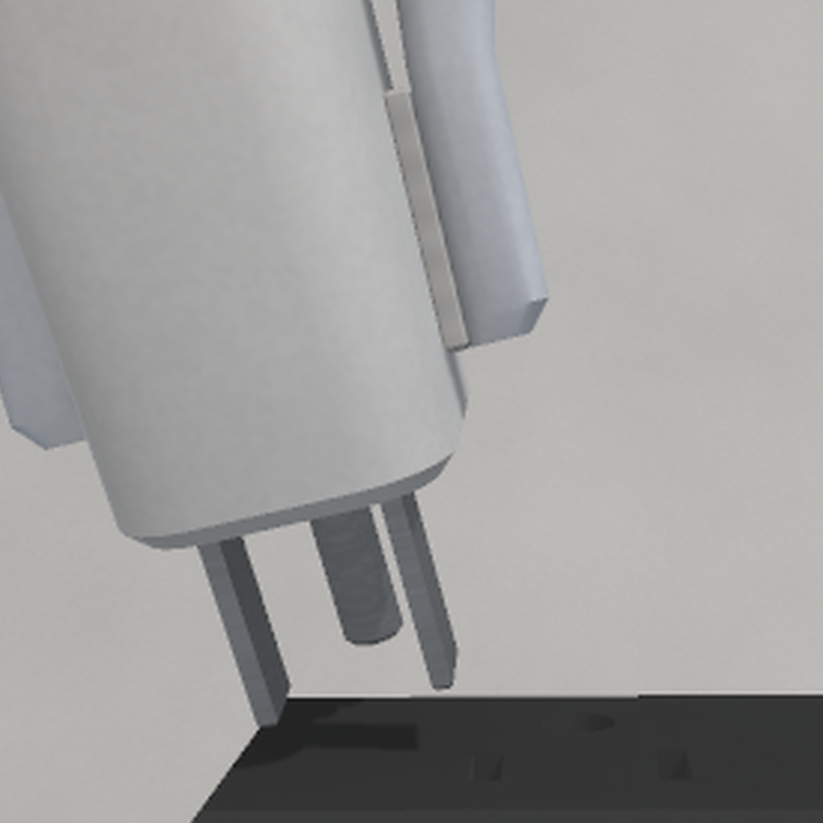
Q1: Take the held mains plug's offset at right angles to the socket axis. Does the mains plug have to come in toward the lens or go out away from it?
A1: in

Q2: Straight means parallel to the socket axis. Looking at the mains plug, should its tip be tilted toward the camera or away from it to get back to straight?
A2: toward

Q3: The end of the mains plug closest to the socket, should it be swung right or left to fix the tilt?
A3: It should be swung left.

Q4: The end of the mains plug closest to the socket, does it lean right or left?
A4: It leans right.

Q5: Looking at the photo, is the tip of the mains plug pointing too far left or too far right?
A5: It's pointing too far right.

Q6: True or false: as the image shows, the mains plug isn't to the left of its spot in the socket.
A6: False

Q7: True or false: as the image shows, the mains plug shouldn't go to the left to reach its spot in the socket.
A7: True

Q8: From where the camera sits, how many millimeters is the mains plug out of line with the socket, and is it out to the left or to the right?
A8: 15.2 mm, to the left
